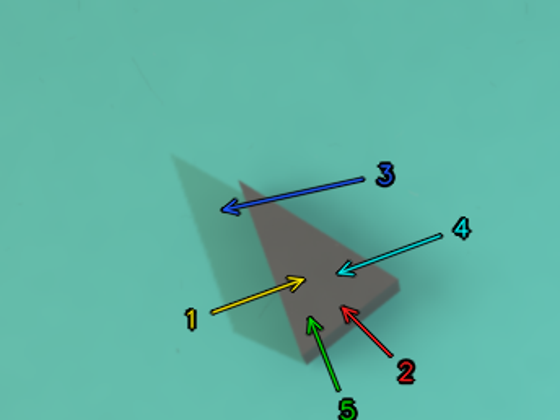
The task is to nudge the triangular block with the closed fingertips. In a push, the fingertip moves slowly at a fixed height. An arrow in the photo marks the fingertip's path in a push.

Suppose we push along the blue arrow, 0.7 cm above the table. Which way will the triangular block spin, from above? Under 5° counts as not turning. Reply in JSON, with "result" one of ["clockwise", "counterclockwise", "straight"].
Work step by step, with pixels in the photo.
The push goes from (362, 179) to (223, 209).
In the photo, it goes mostly left.
The center of mass is at (314, 277).
The push's line passes above the center of mass.
Pushing left, above the center of mass, turns it counterclockwise.
Answer: {"result": "counterclockwise"}
